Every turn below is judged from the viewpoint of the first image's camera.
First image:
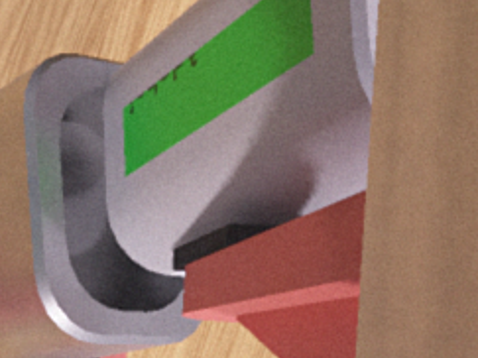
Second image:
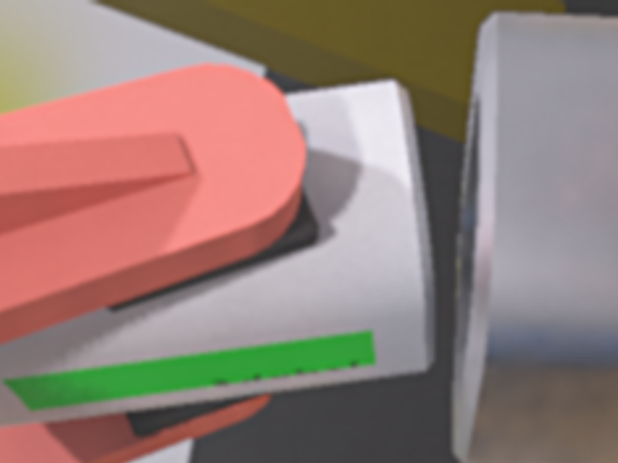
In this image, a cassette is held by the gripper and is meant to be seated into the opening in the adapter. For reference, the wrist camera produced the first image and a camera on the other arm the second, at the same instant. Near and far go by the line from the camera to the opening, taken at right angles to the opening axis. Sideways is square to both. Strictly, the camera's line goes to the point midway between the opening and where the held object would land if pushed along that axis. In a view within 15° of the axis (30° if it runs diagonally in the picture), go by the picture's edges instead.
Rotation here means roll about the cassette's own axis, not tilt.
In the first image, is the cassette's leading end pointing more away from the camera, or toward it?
Away
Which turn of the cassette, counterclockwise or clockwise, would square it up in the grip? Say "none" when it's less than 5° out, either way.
none
